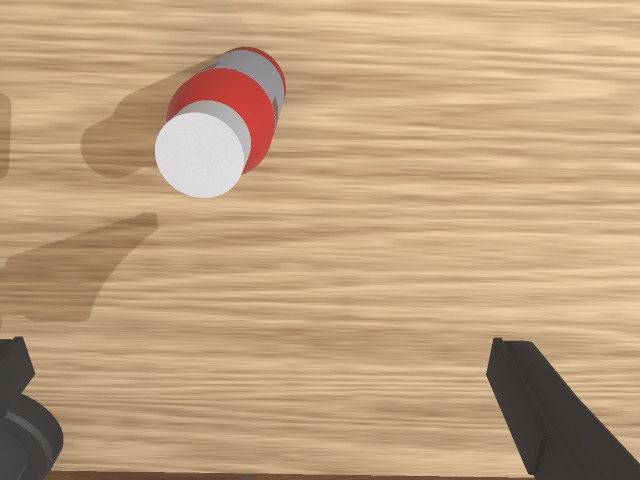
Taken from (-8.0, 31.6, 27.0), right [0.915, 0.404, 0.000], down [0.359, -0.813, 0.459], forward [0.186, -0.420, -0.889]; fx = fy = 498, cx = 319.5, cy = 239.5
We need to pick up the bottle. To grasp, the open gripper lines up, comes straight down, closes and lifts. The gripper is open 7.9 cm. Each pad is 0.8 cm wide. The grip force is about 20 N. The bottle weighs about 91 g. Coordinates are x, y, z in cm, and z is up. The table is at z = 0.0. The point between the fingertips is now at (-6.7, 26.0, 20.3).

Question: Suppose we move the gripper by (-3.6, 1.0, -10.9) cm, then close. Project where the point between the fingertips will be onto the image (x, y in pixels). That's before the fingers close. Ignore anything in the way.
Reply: (205, 90)

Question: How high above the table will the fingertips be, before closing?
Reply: 9.4 cm

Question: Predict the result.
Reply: It slips out as the fingers close.
